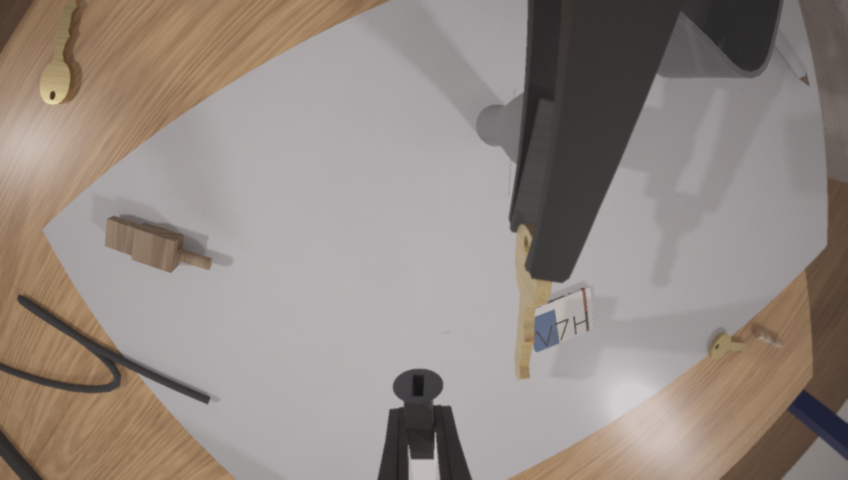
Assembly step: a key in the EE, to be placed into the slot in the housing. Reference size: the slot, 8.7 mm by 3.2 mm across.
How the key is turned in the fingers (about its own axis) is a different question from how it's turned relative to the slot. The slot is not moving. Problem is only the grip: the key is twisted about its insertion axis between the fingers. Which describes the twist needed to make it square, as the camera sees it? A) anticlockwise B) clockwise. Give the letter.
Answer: B
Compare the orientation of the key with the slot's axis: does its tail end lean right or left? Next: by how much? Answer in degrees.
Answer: 0°
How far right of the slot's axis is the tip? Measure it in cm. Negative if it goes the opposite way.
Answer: 2.82
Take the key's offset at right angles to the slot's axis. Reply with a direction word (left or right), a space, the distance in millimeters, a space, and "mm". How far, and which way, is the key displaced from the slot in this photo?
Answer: right 28.2 mm
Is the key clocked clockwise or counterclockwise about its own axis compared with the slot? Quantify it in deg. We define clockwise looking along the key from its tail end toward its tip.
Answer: 5° counterclockwise
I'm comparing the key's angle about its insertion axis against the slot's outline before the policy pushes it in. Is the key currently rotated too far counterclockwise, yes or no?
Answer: Yes.
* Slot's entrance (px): (418, 385)
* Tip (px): (521, 377)
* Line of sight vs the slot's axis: 45°
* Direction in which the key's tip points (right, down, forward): [0.05, 0.91, 0.42]
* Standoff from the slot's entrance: 0.15 cm
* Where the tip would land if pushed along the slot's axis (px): (520, 381)
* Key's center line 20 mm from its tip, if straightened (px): (527, 318)
